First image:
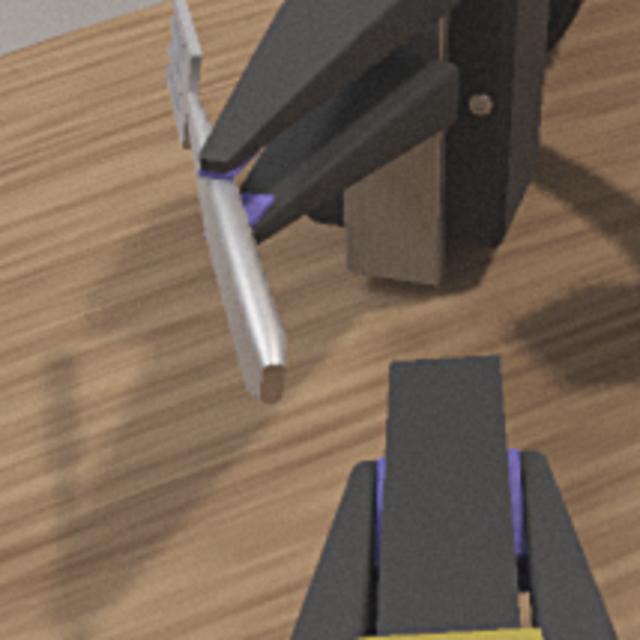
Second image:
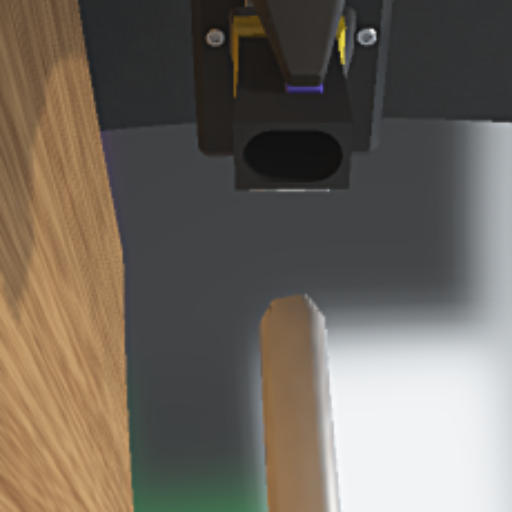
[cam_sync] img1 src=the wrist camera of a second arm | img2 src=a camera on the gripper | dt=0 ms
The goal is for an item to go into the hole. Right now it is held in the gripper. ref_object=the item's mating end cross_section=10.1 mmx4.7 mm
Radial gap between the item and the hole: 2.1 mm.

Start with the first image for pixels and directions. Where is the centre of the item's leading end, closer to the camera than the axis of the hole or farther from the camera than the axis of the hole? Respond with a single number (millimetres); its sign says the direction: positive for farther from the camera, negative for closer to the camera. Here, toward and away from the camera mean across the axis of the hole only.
4
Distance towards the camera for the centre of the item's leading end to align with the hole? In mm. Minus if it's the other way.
4
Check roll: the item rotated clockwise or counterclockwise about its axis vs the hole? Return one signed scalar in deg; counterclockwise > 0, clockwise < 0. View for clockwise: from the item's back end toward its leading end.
15
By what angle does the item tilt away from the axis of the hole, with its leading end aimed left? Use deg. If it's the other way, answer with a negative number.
-18
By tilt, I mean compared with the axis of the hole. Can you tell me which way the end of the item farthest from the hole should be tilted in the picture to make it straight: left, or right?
Right
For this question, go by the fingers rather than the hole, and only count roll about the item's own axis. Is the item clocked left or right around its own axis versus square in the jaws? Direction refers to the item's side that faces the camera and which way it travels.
Right
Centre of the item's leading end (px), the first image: [272, 383]
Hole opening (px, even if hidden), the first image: [450, 419]
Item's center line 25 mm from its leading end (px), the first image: [238, 271]
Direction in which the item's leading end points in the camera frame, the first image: [0.37, 0.60, -0.71]
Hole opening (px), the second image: [292, 156]
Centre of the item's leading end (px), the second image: [290, 301]
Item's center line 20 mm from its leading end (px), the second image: [297, 419]
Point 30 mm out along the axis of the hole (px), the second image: [298, 280]
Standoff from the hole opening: 9 mm
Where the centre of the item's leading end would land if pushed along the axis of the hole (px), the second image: [288, 267]
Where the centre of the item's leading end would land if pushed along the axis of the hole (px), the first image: [263, 433]
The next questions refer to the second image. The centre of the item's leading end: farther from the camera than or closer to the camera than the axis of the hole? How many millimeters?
21 mm farther
